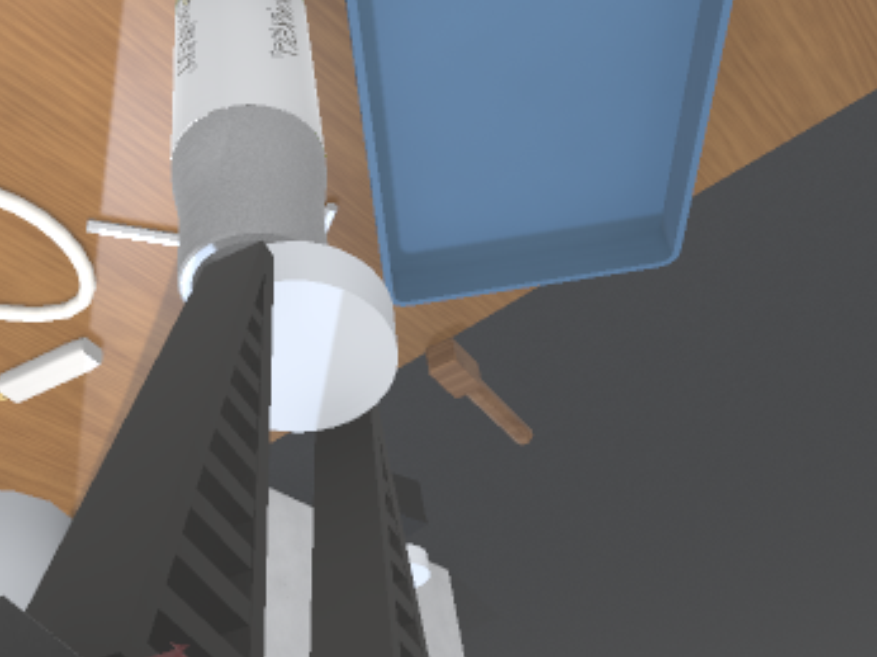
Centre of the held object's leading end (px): (296, 319)
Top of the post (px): (255, 285)
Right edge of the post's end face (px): (328, 279)
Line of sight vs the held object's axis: 40.6°
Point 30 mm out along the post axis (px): (262, 414)
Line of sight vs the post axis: 48.5°
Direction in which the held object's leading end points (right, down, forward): [0.00, -0.61, 0.79]
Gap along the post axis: 12.7 mm
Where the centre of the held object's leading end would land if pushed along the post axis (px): (291, 268)
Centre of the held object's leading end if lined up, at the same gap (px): (258, 336)
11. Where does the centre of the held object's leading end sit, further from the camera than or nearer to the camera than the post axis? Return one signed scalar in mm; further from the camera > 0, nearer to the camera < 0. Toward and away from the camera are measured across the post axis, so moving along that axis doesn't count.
-4.1
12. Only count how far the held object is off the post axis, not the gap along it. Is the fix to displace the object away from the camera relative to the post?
Yes
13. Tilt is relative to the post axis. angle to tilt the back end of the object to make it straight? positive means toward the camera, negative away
-10.2°
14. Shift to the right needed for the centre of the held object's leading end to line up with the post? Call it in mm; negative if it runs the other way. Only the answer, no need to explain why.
-7.2
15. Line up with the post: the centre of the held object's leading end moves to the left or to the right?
Left
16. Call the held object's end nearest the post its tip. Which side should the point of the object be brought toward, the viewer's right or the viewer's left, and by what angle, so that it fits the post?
The viewer's left, 4.5°
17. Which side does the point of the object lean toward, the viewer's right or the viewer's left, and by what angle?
The viewer's right, 4.5°
